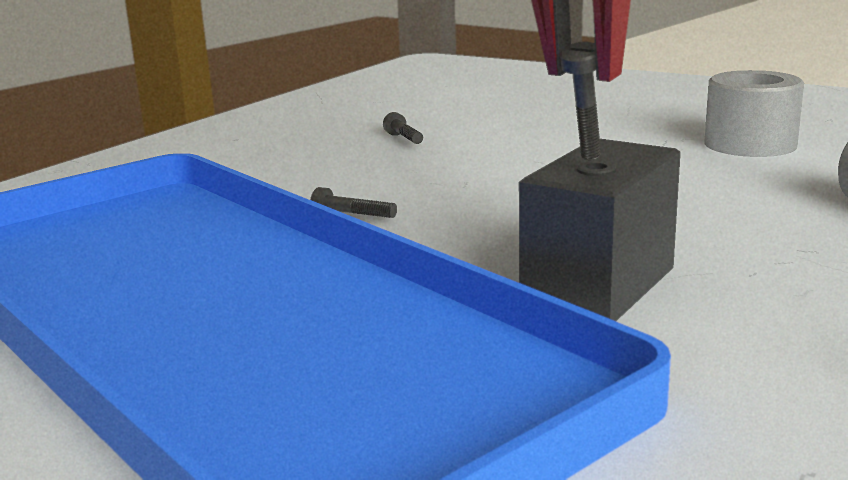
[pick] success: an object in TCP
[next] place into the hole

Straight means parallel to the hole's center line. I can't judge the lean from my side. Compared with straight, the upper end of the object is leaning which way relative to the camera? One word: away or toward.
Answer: toward

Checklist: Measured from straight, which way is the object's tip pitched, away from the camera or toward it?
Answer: The tip is pitched 15.2° away from the camera.

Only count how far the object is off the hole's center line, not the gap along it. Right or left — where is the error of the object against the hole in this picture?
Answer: Left

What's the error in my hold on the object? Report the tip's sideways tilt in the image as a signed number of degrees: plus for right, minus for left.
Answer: 6.1°

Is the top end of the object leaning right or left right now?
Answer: Left

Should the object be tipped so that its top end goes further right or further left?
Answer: right
